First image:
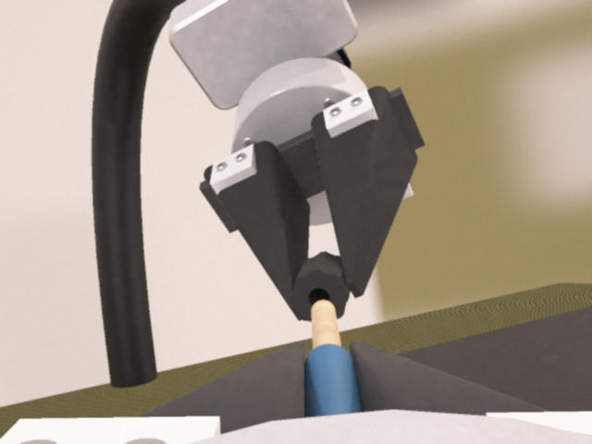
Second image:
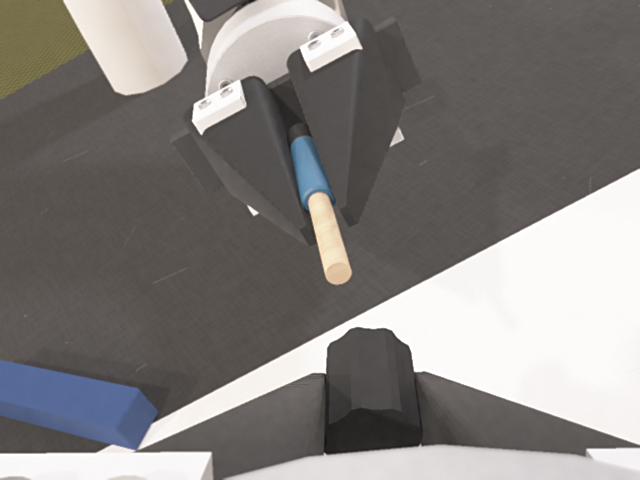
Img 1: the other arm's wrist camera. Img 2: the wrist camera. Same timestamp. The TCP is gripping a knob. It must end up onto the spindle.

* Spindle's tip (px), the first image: (323, 311)
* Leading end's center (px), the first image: (319, 298)
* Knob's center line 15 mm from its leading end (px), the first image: (324, 281)
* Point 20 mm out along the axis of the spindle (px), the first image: (320, 289)
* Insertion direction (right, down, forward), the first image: [-0.01, 0.15, -0.99]
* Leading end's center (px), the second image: (368, 358)
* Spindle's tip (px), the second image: (338, 273)
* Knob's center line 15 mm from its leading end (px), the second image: (371, 421)
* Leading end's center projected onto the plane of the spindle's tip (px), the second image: (347, 284)
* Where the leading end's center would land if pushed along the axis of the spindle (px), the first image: (321, 326)
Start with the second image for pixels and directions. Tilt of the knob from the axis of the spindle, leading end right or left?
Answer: Right
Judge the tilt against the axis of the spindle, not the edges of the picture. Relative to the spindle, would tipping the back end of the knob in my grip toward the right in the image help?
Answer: Yes
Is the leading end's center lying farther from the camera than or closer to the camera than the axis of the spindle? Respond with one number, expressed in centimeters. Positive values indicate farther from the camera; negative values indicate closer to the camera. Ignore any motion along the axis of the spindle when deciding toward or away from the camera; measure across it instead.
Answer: 0.33
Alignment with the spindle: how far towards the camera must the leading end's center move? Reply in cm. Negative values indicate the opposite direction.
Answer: 0.33
